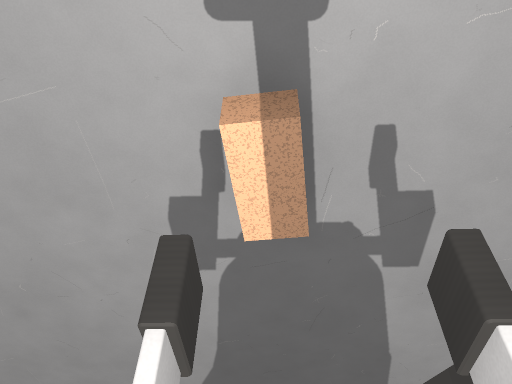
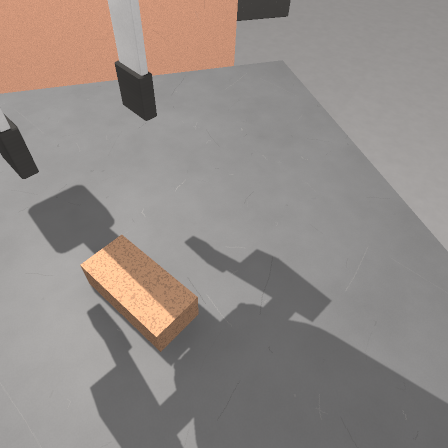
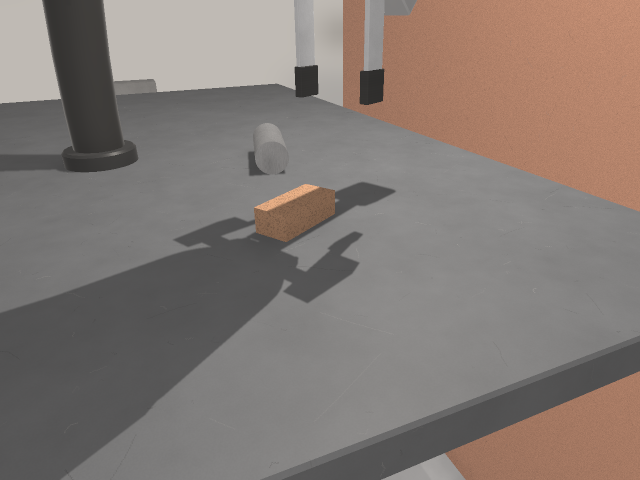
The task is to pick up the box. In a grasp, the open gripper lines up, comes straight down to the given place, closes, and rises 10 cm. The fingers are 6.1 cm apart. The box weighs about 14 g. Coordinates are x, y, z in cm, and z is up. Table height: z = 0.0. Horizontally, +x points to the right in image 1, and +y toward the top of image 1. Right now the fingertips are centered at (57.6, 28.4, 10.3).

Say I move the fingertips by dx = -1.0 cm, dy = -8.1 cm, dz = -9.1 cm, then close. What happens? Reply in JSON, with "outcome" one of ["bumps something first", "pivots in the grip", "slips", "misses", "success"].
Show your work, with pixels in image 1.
Open fingertips: (213, 226) and (325, 224)
Their height above the table: 1.2 cm
Way in: clear.
The fingers overlap it by 1.1 cm from their tips.
Width at the pads: 3.3 cm
Once gripped, the pads press on it head-on.
Weight: about 14 g
Center of mass: (268, 171), 3.4 cm horizontally from the middle of where it's gripped
The pads can hold that.
Answer: {"outcome": "success"}

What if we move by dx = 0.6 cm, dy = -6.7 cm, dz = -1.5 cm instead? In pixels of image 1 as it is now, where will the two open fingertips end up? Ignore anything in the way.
(232, 343) and (390, 342)

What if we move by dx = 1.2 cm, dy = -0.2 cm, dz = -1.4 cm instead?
(245, 229) and (459, 225)

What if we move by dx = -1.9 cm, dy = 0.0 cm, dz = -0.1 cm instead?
(127, 260) and (360, 256)
